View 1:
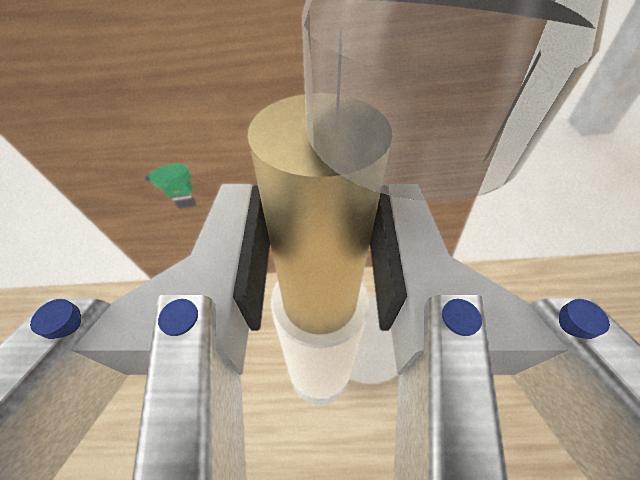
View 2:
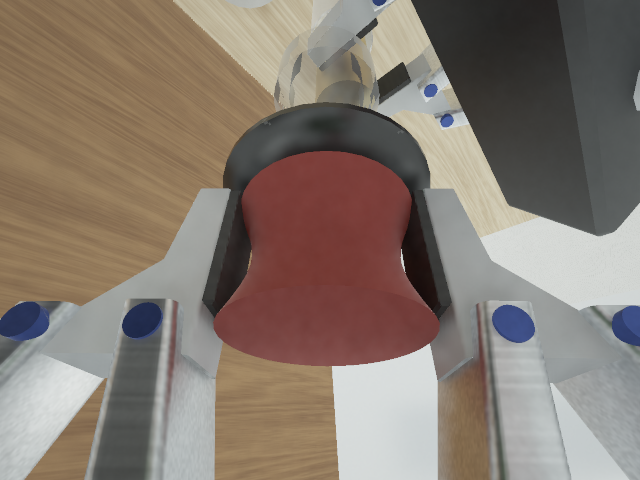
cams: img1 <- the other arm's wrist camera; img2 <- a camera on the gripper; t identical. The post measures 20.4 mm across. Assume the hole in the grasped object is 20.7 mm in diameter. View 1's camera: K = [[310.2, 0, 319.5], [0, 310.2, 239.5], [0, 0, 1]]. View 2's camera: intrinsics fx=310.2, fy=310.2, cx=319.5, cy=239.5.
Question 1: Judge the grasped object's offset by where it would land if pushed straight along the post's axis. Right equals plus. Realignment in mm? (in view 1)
-12.5 mm
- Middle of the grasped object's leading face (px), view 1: (412, 127)
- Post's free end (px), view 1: (320, 129)
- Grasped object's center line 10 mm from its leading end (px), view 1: (433, 45)
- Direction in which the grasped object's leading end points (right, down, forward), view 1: [0.00, 0.61, 0.79]
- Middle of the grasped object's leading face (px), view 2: (326, 80)
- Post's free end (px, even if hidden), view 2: (345, 111)
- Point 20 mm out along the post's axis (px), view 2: (348, 149)
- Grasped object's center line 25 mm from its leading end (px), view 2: (326, 130)
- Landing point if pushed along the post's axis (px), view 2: (326, 78)
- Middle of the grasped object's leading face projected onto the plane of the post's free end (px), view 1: (409, 136)
